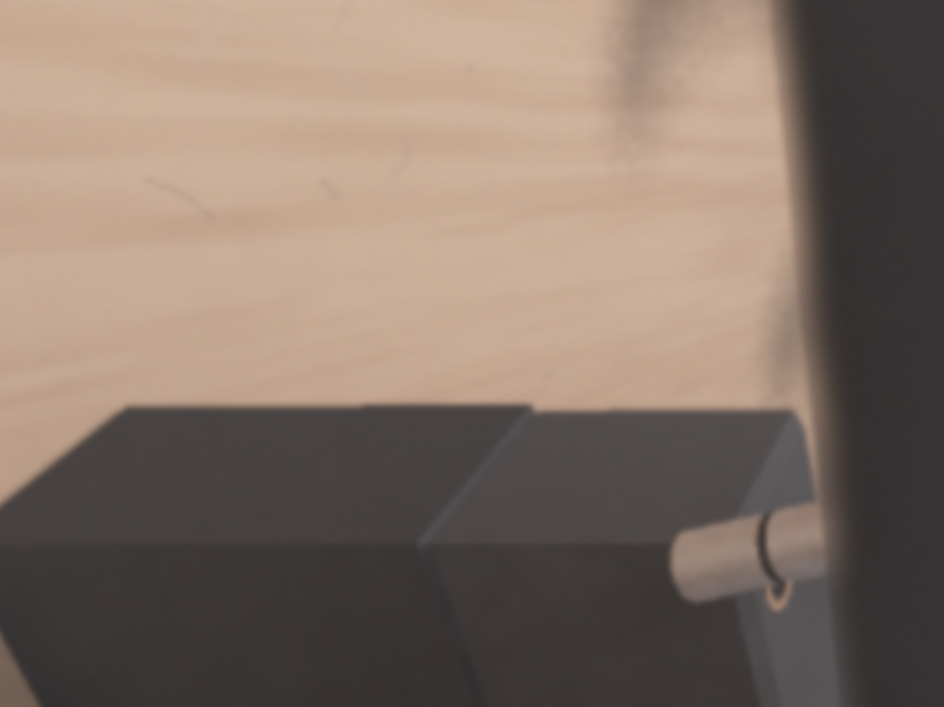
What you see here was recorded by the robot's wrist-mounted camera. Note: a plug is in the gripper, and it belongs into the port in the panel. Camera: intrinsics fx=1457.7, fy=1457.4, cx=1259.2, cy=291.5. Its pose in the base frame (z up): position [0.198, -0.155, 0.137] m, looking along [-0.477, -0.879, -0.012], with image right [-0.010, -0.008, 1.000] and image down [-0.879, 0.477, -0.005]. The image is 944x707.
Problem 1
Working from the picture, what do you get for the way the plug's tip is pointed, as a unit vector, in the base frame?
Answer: [-0.26, -0.01, -0.97]
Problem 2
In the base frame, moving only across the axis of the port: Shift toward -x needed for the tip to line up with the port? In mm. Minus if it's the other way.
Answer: 20.0
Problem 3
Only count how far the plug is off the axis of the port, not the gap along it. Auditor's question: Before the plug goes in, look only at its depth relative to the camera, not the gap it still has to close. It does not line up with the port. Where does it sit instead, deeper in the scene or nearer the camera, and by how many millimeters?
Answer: Nearer the camera, 31.5 mm
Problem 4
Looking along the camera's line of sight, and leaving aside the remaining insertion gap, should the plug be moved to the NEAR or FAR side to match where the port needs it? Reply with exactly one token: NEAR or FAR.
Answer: FAR
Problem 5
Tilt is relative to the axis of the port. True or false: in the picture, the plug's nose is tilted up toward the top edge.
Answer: False
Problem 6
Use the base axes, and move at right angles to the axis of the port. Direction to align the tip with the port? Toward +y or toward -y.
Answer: -y
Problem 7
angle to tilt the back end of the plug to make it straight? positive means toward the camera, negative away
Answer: -10°
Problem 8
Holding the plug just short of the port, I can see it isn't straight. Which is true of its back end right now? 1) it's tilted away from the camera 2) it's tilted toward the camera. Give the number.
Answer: 2
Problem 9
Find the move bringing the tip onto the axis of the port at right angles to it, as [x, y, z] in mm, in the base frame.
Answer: [-20.0, -24.2, 0.0]
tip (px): x=683, y=568
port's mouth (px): x=779, y=570
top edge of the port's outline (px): x=781, y=539
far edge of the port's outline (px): x=789, y=570
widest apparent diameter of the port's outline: 62 px
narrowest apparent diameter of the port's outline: 20 px
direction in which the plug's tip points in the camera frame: [-0.96, 0.23, 0.15]
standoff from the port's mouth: 2.0 mm
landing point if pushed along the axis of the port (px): x=661, y=568
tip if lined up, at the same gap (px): x=797, y=570
